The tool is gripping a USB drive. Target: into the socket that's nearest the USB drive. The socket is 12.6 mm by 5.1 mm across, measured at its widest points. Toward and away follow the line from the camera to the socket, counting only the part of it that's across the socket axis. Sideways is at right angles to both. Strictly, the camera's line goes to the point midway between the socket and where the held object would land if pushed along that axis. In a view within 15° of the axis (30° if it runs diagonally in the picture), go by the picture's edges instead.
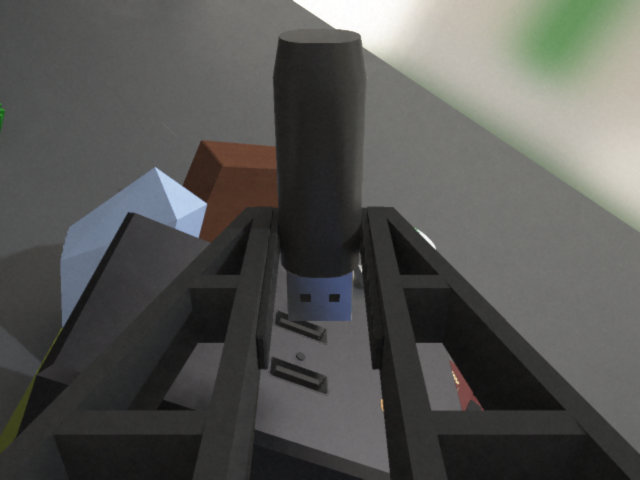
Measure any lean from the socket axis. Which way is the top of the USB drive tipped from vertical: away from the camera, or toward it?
toward
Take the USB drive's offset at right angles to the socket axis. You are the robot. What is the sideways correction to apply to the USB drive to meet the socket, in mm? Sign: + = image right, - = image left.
+3.1 mm
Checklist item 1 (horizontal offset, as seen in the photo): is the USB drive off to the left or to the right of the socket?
Left
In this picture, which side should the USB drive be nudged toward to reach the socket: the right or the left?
It should be nudged toward the right.
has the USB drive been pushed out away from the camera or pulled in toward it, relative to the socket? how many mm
pushed out away from the camera, 0.7 mm
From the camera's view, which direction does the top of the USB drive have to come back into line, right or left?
Right
